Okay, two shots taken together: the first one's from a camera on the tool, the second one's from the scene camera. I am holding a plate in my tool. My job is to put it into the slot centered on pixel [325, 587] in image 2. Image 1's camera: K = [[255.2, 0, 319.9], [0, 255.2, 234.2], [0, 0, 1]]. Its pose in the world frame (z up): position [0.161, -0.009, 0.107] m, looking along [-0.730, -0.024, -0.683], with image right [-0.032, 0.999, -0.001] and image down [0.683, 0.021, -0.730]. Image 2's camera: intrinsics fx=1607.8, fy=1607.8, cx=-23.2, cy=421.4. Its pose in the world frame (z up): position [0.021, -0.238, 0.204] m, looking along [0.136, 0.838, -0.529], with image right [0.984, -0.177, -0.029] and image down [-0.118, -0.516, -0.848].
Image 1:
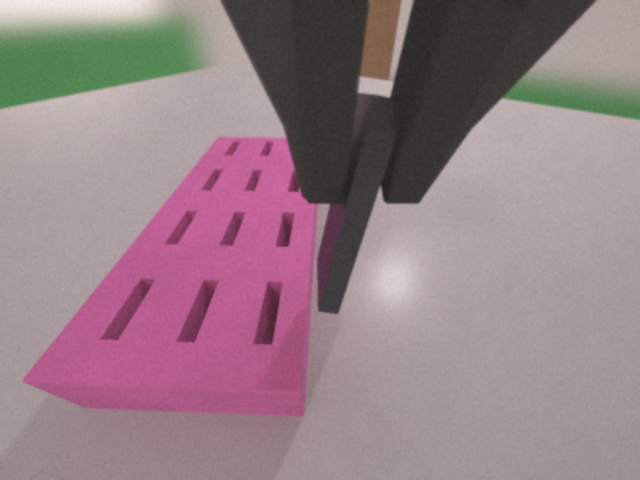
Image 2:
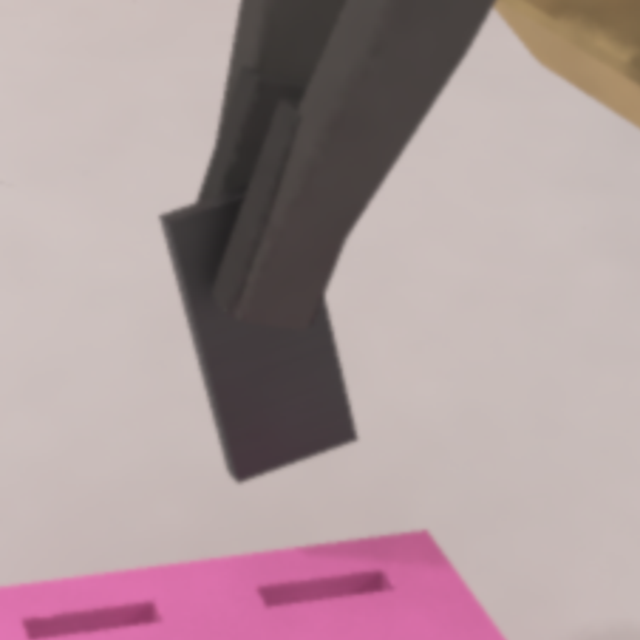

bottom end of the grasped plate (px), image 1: [326, 283]
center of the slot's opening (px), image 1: [269, 309]
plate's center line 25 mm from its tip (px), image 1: [346, 208]
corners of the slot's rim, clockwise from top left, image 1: [267, 281], [282, 281], [272, 344], [253, 343]
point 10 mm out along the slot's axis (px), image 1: [265, 293]
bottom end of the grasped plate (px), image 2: [292, 457]
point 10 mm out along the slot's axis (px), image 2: [330, 541]
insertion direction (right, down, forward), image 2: [0.03, 0.85, 0.53]
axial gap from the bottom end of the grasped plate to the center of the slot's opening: 15.2 mm
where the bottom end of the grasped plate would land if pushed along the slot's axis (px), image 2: [286, 525]
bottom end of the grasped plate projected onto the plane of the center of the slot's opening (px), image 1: [325, 310]
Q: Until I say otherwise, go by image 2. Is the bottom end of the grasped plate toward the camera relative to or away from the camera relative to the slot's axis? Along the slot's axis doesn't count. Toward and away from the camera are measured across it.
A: away
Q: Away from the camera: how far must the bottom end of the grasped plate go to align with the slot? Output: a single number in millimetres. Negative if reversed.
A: -17.4
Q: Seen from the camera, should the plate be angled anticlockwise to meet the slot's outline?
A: No
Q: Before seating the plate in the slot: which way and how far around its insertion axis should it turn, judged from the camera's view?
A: clockwise 2°
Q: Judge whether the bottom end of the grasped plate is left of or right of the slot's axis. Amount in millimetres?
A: 7.9 mm left
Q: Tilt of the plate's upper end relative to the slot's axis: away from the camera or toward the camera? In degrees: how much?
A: 5 degrees away
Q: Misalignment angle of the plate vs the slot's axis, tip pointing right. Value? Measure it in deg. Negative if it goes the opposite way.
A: 17
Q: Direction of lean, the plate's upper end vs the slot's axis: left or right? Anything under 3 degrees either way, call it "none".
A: left
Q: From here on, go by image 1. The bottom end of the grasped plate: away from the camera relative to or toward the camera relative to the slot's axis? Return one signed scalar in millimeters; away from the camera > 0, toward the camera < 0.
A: -3.5
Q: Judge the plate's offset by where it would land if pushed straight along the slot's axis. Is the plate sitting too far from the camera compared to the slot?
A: No
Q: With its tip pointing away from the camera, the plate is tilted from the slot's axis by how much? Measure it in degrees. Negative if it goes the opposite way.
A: -11
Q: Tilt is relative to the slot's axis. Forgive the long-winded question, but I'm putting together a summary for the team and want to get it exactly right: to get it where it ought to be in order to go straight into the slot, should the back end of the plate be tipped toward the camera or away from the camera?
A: Toward
